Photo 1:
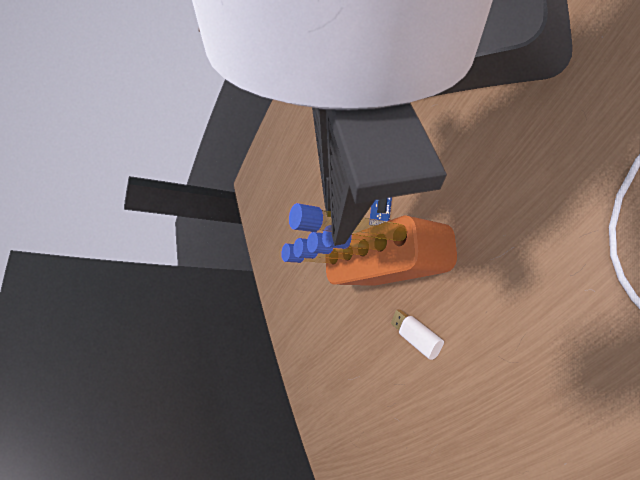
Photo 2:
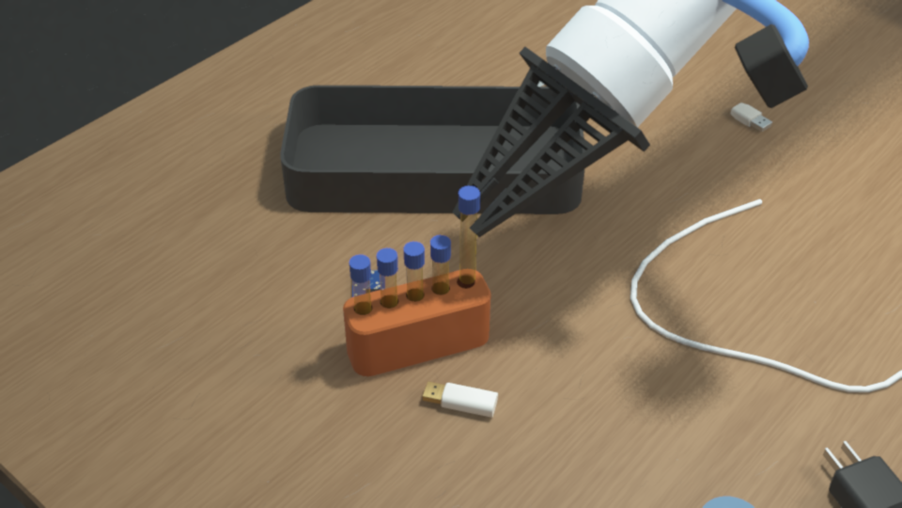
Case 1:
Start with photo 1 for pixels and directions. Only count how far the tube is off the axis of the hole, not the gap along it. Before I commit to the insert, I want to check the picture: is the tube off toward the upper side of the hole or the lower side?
It's off toward the upper side in the picture.

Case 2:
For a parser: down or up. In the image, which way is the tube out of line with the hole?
up

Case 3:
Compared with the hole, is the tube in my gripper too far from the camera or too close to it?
It's too close to the camera.

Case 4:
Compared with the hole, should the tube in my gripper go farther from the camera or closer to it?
It should go farther from the camera.

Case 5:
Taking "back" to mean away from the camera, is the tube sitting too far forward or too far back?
too far forward
